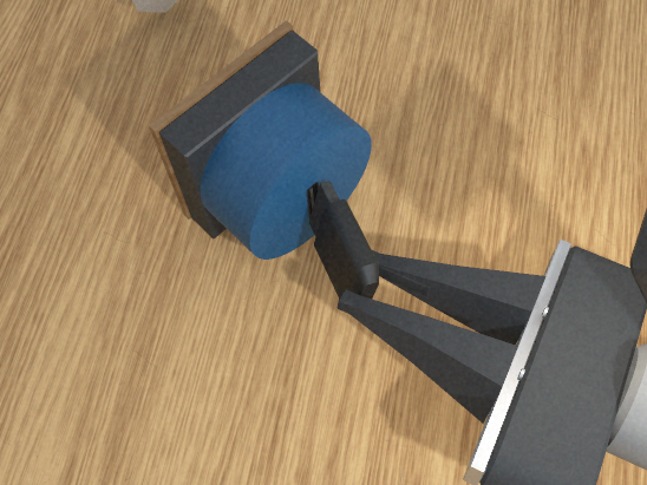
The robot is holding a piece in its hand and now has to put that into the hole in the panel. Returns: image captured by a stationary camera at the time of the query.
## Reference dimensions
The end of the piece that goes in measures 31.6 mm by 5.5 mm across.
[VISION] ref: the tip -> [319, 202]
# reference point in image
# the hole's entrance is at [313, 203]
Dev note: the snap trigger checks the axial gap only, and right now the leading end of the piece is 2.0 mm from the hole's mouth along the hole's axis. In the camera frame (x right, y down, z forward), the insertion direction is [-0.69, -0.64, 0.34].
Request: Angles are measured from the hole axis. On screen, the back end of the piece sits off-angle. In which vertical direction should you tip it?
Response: Up

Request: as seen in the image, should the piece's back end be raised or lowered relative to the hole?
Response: it should be raised.

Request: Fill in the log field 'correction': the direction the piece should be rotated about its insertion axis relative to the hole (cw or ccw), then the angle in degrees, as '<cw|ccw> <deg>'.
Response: ccw 14

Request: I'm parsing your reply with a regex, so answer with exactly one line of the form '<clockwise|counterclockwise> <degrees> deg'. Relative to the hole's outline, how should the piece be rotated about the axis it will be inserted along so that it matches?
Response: counterclockwise 14 deg

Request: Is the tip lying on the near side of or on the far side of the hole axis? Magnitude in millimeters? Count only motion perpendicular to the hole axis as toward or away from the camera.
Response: Near side, 1.3 mm

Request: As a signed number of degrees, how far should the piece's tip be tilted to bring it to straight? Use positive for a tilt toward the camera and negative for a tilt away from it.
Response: +9°

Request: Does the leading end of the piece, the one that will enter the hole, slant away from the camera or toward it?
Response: away

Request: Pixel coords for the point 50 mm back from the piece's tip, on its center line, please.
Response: [363, 293]

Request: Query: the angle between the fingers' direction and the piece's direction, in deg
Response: 41°

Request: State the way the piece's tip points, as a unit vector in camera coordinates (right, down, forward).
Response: [-0.39, -0.81, 0.44]

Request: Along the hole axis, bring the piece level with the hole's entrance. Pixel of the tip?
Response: [316, 199]
